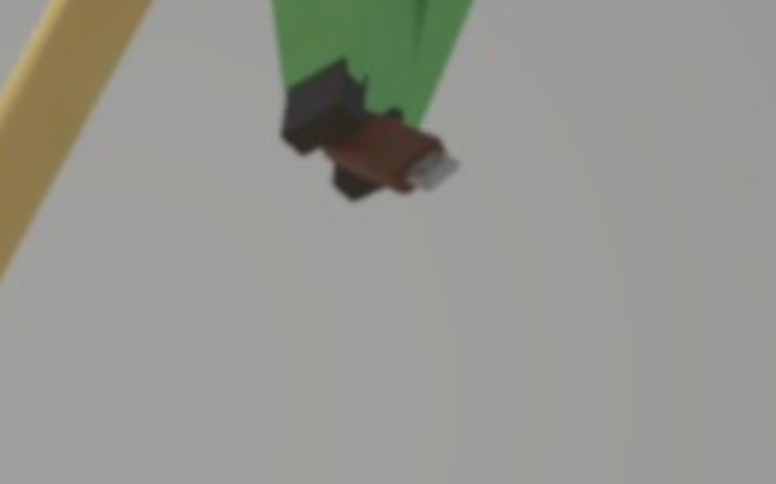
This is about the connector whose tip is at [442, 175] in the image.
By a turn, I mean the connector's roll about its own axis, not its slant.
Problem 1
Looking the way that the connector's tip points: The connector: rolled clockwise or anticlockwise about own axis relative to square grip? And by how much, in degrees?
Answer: anticlockwise, 16°
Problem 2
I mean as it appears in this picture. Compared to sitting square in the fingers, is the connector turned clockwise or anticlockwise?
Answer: clockwise
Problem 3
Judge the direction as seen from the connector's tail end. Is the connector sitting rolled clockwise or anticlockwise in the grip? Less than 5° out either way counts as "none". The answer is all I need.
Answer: anticlockwise
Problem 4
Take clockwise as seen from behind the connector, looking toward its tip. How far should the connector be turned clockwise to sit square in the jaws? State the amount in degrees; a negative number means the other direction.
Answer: 16
